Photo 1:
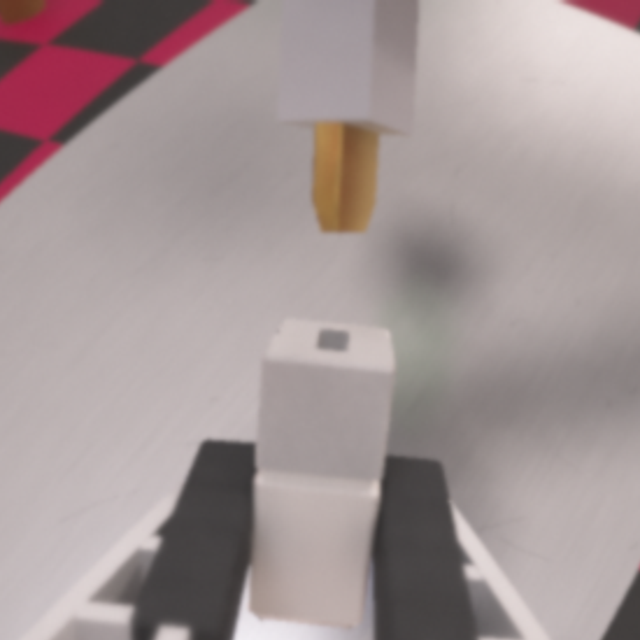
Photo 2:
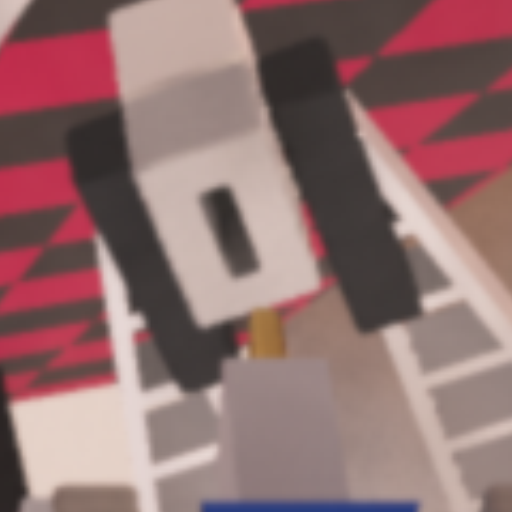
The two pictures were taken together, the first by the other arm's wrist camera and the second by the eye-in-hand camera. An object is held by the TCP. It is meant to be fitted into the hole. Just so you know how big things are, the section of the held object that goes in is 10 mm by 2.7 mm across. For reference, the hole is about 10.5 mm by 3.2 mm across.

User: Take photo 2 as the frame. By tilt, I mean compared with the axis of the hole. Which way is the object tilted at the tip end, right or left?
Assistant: Right
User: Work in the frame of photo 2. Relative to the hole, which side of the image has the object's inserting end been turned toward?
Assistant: Right
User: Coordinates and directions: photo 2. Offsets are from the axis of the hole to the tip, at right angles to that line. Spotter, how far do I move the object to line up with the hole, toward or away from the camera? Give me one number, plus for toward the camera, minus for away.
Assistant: +3.6 mm
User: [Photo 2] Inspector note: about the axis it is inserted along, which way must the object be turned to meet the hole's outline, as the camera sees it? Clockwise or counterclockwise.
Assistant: counterclockwise
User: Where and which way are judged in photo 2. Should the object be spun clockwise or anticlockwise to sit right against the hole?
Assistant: anticlockwise
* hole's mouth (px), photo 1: (333, 339)
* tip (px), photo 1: (344, 232)
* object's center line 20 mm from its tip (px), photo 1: (353, 27)
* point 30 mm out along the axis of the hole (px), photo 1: (362, 46)
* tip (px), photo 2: (260, 339)
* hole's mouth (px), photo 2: (230, 232)
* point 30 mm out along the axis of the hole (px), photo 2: (277, 455)
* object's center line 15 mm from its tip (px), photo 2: (274, 453)
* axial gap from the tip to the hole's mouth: 11.3 mm
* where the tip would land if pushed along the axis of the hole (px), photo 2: (243, 262)
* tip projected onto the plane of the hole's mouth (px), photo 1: (332, 347)
